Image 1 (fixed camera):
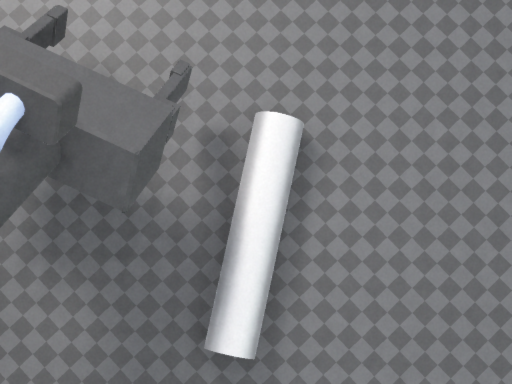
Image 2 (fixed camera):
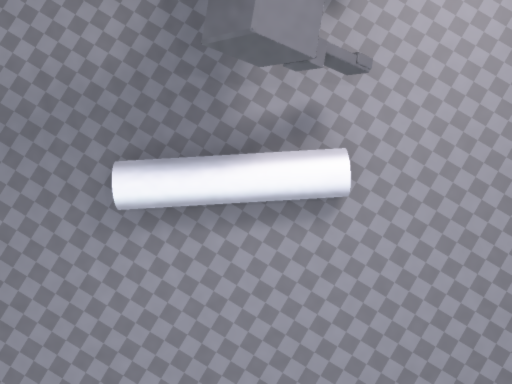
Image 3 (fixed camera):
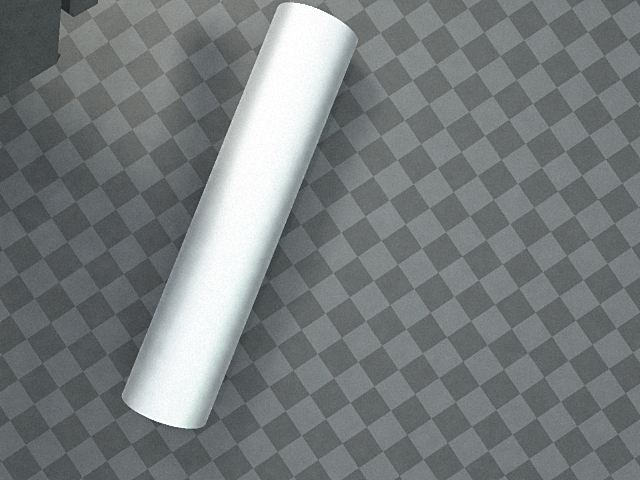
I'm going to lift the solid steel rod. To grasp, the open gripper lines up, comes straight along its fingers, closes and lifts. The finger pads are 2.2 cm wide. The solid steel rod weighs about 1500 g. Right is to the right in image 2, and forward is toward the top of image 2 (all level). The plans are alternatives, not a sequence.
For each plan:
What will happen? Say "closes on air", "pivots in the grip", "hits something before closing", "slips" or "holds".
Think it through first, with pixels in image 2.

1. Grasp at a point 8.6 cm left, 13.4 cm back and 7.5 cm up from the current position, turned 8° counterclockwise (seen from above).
Open fingertips: [249, 250] and [252, 102]
Their height above the table: 12.2 cm
Way in: clear.
Between the pads: nothing. They close 10.0 cm to the side of it.
Answer: closes on air

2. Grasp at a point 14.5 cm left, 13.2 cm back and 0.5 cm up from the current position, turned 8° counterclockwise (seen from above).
Open fingertips: [166, 243] and [169, 120]
Their height above the table: 5.2 cm
Way in: clear.
Between the pads: nothing. They close 0.9 cm to the side of it.
Answer: closes on air
